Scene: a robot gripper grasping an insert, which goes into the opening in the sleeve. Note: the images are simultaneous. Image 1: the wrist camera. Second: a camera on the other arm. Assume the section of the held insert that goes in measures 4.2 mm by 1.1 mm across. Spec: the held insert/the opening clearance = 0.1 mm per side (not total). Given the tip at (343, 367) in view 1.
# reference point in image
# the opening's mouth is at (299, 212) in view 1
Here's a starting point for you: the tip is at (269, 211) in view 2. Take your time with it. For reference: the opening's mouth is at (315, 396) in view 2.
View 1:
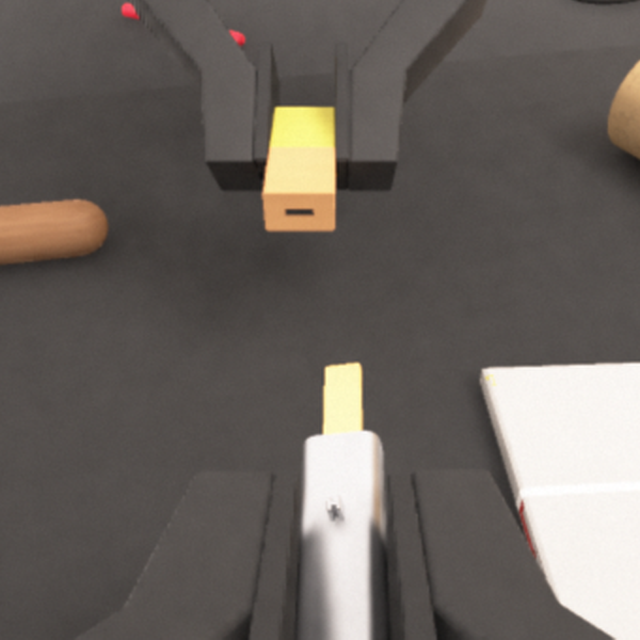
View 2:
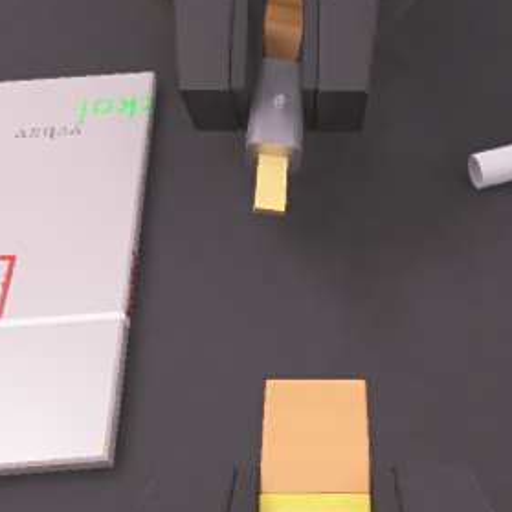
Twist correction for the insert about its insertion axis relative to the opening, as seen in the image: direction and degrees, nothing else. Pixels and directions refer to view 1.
clockwise 10°
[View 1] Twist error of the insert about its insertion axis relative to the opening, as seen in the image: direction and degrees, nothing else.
counterclockwise 10°
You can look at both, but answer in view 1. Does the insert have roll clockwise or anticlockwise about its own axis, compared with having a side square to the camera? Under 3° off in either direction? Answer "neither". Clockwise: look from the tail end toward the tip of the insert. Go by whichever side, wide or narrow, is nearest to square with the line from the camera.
Anticlockwise
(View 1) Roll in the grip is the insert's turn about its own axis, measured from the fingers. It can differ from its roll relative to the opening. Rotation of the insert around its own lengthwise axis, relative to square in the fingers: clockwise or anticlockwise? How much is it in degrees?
Anticlockwise, 10°
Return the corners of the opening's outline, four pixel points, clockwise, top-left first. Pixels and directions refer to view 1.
(284, 208), (313, 208), (313, 215), (285, 215)
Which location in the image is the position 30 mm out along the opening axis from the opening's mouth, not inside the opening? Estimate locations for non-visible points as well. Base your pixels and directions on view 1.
(287, 376)
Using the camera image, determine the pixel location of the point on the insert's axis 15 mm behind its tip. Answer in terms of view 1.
(343, 485)
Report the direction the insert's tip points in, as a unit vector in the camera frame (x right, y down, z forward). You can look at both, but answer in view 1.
[-0.02, -0.63, 0.78]
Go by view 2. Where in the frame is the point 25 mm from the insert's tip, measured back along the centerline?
(277, 99)
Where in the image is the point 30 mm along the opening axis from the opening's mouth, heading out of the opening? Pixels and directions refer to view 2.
(317, 199)
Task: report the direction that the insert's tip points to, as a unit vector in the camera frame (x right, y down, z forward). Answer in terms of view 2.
[0.00, 0.73, -0.69]
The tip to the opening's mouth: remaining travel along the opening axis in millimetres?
28.3 mm
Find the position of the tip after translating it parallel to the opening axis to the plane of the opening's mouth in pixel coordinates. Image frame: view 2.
(255, 399)
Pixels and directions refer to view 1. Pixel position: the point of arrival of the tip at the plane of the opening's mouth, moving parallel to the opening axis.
(343, 215)
